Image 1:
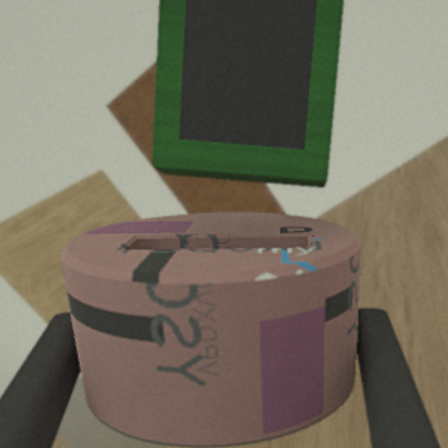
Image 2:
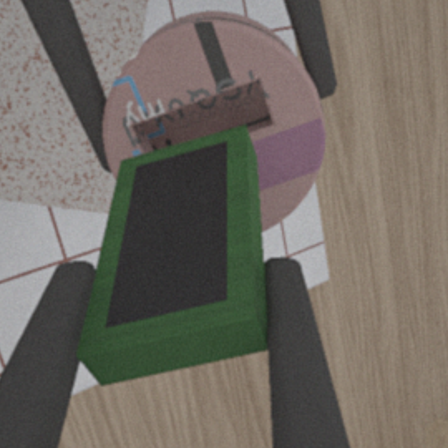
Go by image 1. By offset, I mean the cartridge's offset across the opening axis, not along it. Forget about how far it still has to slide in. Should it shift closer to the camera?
Yes
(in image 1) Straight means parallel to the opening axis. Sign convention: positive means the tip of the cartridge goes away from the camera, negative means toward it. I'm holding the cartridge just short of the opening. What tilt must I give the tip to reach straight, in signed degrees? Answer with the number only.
14
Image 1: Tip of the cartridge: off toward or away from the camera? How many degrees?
Toward, 14°
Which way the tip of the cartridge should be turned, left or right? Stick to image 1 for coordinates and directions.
It should be turned to the right.
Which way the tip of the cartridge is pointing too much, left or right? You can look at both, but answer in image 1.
It points too much to the left.
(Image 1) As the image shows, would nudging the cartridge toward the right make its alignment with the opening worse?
Yes
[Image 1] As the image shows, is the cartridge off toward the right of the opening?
Yes
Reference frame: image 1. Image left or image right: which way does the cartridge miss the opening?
Image right
